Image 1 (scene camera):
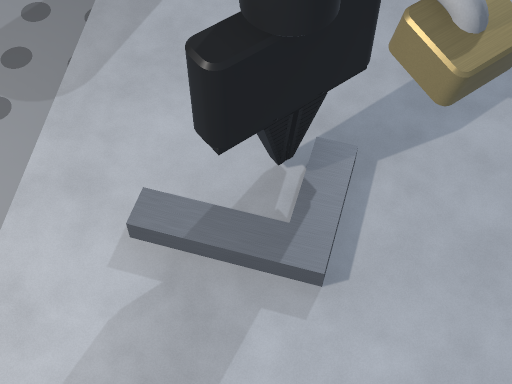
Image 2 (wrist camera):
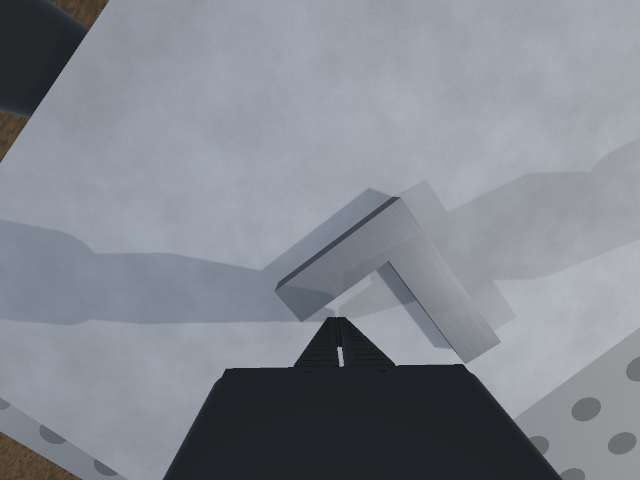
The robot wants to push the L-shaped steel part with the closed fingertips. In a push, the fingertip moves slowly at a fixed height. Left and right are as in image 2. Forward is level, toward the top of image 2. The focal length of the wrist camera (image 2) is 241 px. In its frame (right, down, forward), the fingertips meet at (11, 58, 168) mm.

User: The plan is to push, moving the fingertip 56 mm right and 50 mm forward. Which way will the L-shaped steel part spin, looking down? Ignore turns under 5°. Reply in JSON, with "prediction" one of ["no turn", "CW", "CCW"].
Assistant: {"prediction": "no turn"}

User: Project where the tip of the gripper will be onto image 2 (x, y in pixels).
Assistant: (422, 252)

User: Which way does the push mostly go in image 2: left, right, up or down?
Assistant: right

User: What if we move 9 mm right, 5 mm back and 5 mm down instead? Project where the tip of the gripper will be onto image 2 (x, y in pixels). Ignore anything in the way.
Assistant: (348, 325)

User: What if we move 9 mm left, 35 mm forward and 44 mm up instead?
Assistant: (325, 306)
